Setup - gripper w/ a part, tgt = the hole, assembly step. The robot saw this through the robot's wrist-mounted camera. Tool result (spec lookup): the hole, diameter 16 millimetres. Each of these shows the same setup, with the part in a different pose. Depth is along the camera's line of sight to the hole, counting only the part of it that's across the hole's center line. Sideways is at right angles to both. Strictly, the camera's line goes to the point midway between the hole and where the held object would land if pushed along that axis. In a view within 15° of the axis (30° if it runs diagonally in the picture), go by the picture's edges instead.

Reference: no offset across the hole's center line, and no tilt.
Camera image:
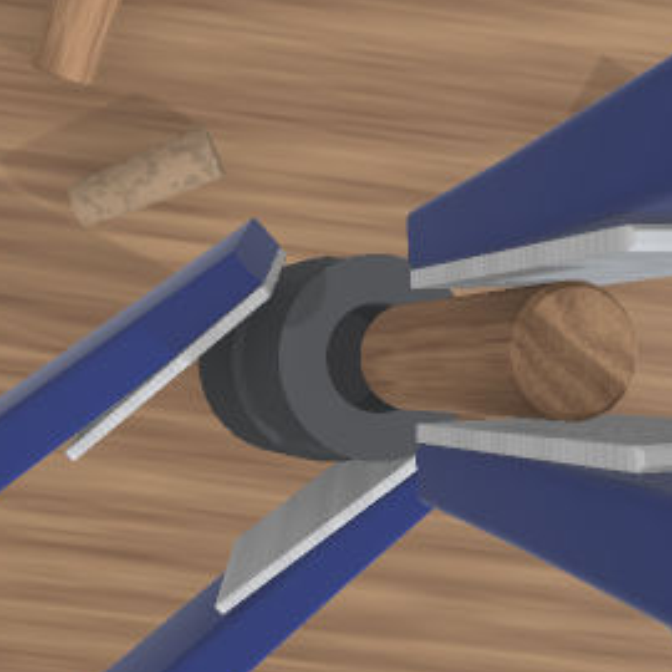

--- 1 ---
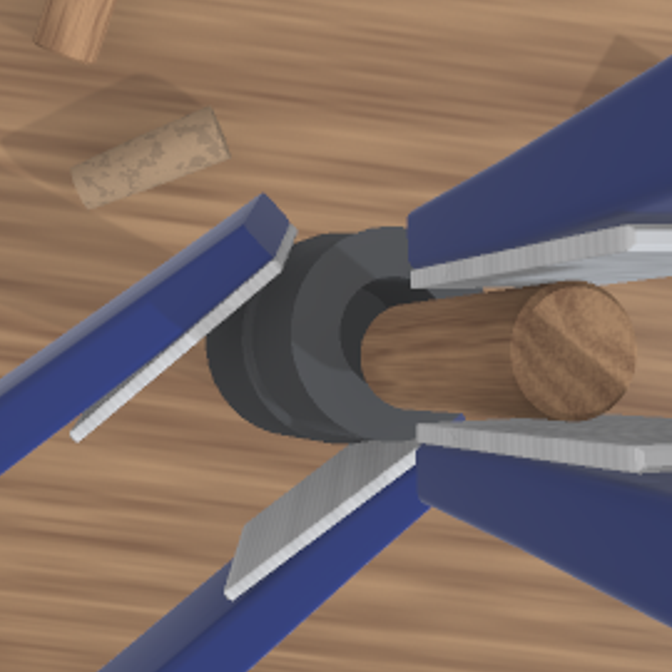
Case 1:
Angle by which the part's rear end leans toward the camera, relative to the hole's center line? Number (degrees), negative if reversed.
0
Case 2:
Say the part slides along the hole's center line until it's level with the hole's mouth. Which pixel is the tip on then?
(394, 357)

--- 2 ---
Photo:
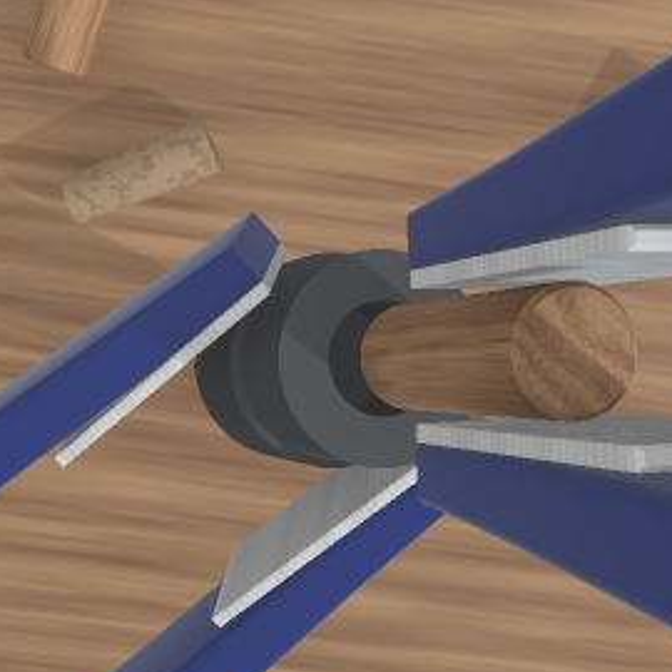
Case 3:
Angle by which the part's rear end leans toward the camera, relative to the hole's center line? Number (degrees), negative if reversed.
0
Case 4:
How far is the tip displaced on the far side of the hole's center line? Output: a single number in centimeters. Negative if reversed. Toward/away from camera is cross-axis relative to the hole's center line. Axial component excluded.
0.2
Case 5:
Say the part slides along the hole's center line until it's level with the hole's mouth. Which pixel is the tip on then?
(401, 356)

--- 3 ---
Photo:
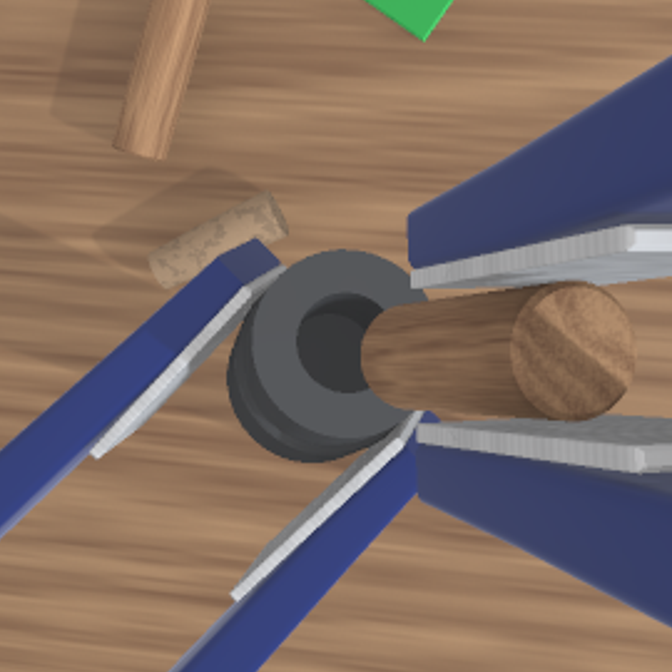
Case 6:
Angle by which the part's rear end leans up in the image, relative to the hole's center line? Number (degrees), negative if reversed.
-7
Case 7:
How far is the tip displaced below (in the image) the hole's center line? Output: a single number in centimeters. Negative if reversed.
0.6
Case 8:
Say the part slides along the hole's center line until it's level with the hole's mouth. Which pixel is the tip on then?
(374, 380)

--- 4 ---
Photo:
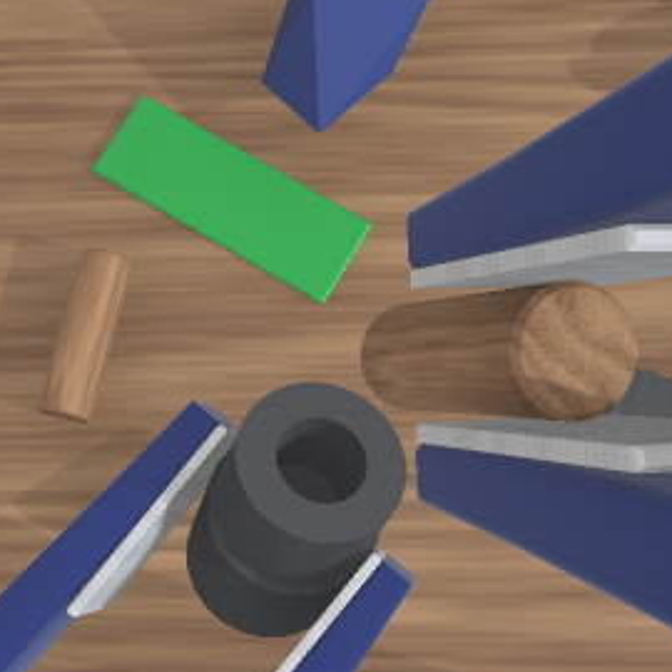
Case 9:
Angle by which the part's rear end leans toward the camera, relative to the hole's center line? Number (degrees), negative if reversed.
23
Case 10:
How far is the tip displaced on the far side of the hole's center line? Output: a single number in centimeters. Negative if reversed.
-0.6
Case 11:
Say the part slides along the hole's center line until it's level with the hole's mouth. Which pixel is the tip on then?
(324, 495)

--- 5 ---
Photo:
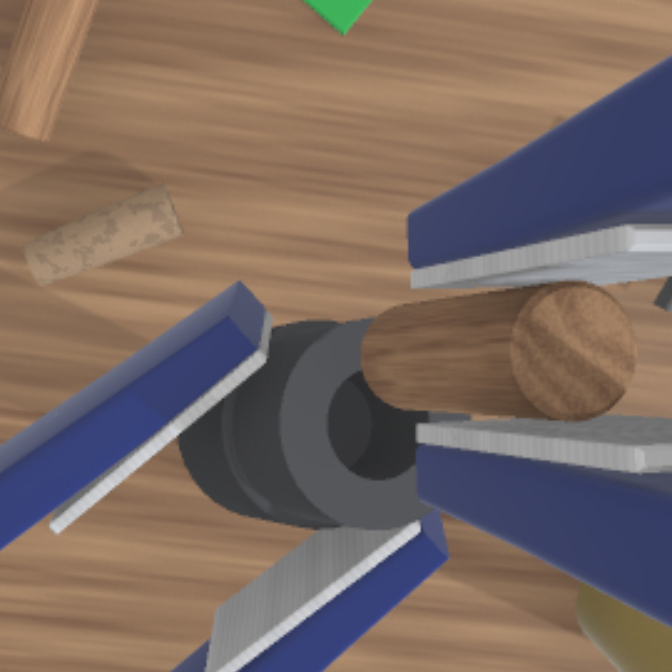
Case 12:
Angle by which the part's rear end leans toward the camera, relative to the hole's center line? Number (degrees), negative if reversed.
5
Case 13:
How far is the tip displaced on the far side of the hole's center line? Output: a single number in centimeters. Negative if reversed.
0.1
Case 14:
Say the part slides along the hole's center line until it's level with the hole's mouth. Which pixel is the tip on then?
(379, 360)

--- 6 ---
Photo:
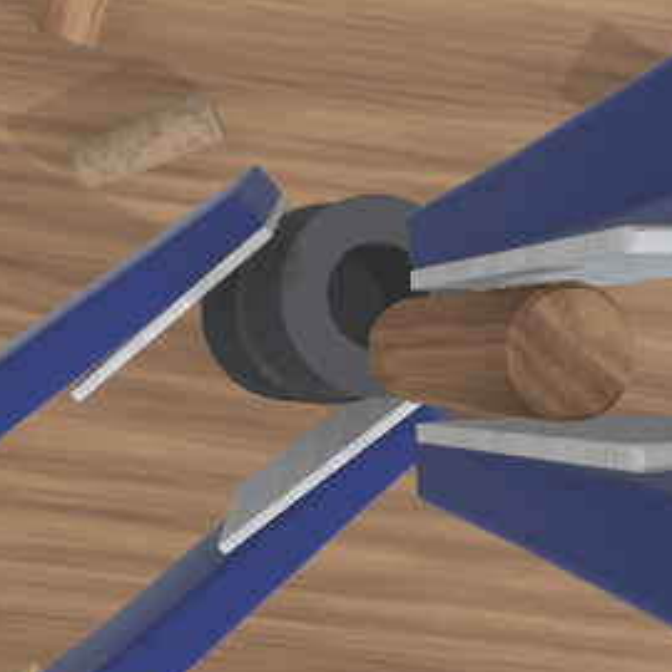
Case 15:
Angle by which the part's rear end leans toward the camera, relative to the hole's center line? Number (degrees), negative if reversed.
2
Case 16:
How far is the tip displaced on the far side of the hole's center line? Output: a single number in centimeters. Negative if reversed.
-0.1
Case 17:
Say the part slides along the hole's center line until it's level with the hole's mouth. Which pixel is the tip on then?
(379, 352)

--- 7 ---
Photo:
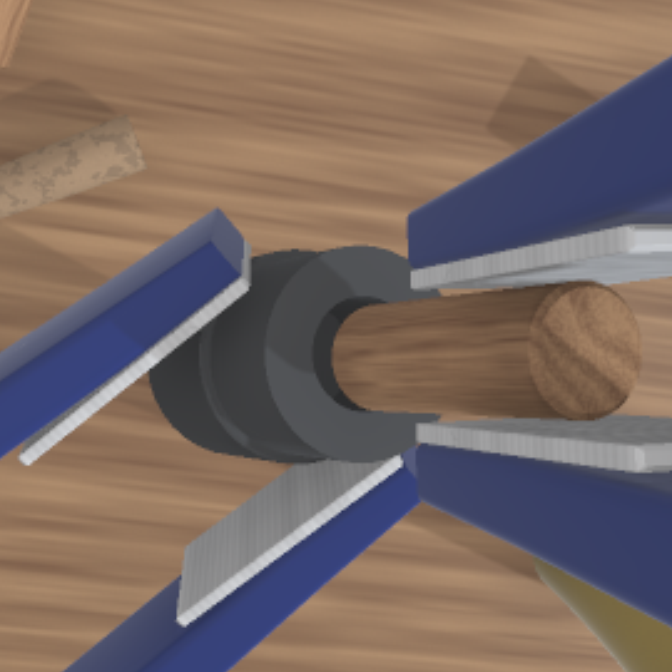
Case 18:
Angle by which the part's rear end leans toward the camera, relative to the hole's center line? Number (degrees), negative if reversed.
0
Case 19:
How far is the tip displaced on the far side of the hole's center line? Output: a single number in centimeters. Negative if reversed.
-0.1
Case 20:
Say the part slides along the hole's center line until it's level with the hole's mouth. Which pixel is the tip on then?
(361, 358)
